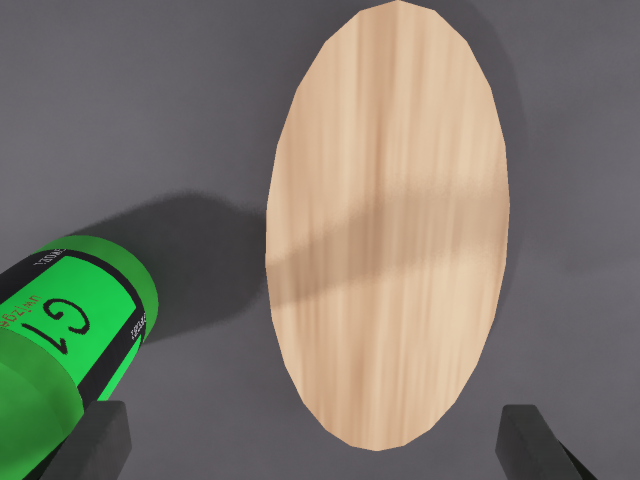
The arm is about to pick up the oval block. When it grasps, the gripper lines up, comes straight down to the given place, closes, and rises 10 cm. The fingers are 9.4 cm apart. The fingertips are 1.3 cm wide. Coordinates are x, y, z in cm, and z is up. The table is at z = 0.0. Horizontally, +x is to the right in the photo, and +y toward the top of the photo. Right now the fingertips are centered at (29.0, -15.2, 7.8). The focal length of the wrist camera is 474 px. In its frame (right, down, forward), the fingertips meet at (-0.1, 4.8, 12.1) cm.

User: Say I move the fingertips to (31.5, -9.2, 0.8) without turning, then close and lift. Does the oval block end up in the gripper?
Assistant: Yes

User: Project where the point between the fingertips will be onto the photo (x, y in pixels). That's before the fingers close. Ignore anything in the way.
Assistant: (384, 146)

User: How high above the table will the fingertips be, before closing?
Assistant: 0.8 cm
